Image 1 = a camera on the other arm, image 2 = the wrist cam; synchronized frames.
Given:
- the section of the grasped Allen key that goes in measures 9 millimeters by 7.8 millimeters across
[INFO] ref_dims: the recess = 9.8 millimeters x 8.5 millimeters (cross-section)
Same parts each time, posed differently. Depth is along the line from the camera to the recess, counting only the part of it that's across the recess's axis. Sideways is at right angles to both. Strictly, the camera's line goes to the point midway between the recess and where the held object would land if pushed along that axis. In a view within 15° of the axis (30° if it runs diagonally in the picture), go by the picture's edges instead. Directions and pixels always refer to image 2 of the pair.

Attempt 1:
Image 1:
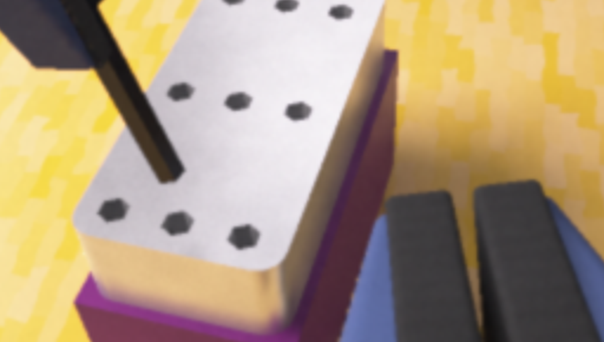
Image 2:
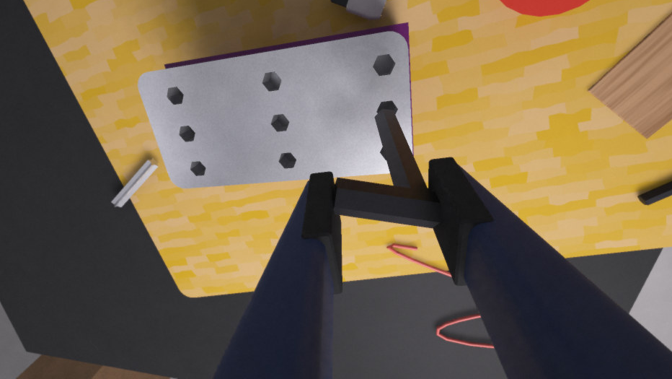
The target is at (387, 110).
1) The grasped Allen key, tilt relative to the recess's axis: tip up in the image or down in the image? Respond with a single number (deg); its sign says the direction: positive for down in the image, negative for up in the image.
-9
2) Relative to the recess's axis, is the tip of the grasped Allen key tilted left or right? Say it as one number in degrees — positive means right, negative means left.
-6
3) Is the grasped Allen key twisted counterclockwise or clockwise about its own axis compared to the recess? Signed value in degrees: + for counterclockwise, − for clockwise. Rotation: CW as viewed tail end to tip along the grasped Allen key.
-18
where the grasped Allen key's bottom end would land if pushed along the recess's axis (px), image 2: (383, 109)
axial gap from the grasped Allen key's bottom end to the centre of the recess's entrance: 19.3 mm

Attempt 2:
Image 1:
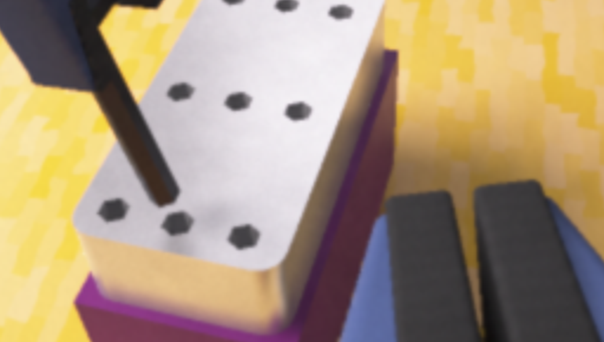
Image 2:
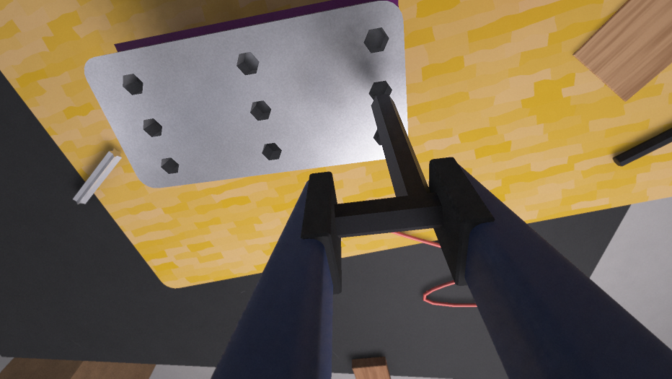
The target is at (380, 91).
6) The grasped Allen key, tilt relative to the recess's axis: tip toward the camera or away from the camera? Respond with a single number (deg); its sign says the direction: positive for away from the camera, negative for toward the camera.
-11
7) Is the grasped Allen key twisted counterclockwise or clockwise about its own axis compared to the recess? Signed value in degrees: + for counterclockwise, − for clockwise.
-1
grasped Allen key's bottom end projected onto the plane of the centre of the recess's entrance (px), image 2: (379, 96)
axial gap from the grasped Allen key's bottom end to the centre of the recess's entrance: 9.9 mm

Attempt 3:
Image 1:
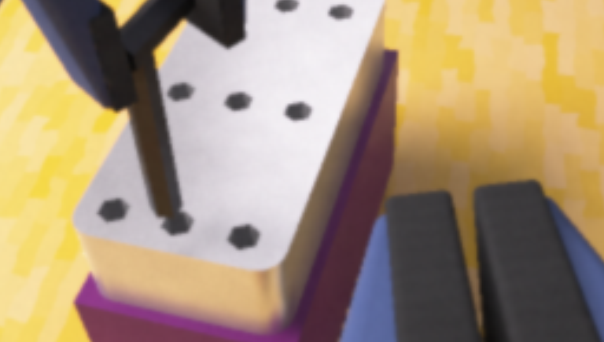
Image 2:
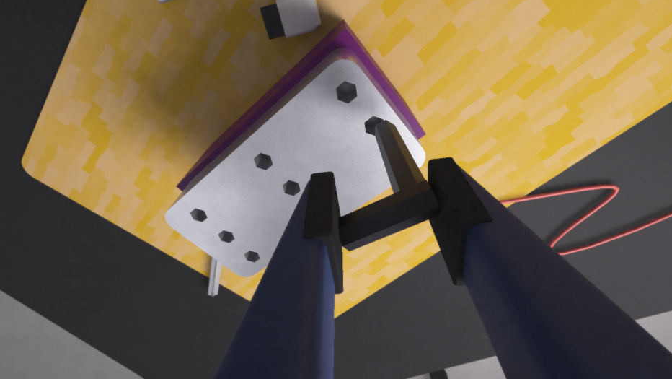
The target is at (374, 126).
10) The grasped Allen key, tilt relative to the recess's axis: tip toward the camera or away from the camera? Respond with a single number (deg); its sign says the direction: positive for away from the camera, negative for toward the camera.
4
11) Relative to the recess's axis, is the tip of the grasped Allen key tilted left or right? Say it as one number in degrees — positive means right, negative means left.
-1
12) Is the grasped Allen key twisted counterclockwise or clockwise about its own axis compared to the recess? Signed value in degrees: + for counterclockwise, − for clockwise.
-11
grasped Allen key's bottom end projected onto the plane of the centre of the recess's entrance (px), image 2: (381, 120)
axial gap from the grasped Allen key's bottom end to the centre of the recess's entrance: 11.2 mm

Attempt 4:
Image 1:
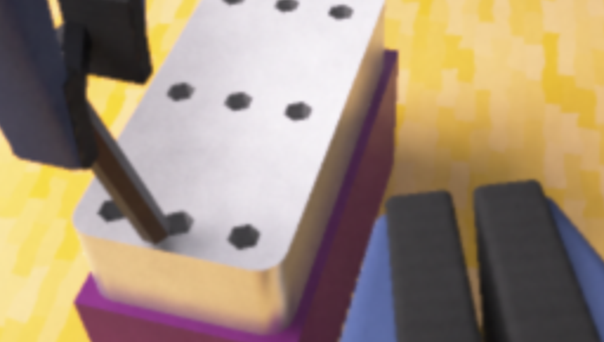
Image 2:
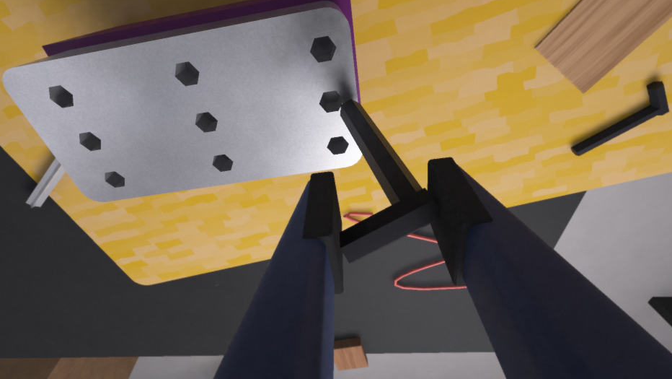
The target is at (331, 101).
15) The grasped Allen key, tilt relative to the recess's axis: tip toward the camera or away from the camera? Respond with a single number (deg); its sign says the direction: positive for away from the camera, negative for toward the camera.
-7
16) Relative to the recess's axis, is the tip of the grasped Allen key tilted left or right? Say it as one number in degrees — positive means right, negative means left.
-11
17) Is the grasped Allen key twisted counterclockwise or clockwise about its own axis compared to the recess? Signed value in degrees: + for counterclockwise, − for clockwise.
19
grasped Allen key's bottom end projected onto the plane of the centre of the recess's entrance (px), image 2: (349, 106)
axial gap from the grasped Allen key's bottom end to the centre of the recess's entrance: 3.1 mm
